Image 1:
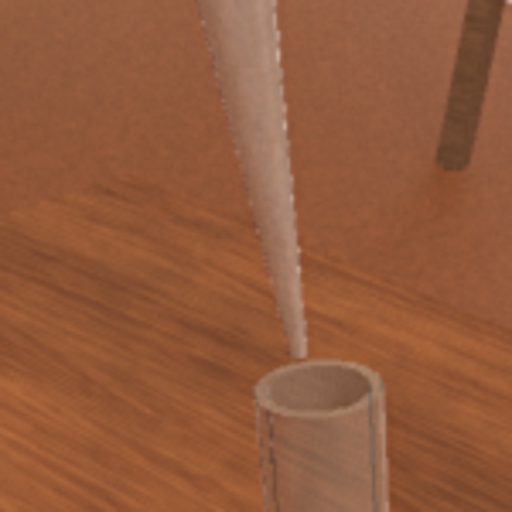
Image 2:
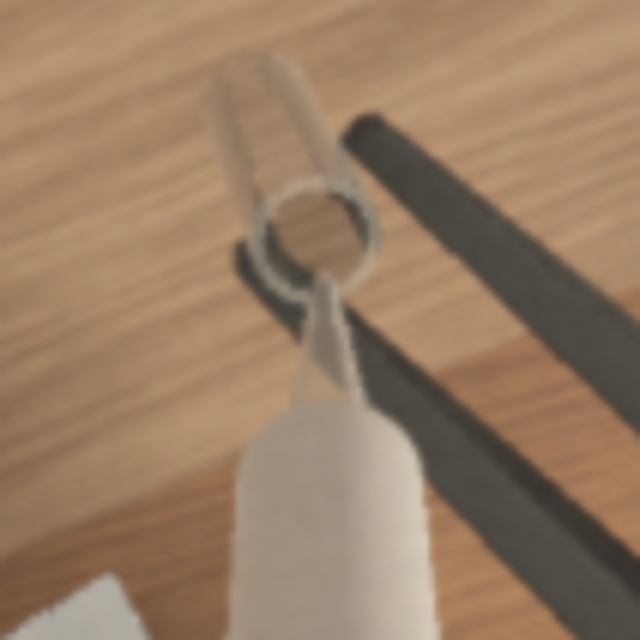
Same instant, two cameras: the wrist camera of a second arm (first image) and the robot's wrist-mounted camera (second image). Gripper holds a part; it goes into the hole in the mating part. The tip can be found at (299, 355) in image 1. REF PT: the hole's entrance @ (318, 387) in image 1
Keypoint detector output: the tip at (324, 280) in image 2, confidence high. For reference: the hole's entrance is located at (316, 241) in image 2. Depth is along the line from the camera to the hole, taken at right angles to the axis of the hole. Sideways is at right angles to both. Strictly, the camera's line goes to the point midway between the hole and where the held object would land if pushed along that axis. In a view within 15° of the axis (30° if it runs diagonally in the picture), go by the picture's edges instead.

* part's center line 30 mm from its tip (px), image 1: (249, 76)
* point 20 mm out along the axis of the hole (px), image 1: (307, 216)
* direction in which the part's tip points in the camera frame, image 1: [0.17, 0.91, 0.37]
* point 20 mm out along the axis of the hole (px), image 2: (344, 303)
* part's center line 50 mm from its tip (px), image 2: (328, 472)
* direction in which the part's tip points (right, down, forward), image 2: [0.04, -0.49, 0.87]
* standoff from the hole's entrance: 5.0 mm
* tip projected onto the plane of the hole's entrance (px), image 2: (317, 265)
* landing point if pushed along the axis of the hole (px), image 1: (301, 397)

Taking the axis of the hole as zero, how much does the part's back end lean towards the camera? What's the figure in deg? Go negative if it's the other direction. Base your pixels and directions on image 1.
-5

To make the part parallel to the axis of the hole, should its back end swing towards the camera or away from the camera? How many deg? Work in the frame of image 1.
towards, 5°

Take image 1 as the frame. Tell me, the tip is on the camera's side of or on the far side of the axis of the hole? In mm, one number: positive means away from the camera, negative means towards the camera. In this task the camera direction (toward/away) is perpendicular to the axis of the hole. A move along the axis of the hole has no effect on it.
-2.0
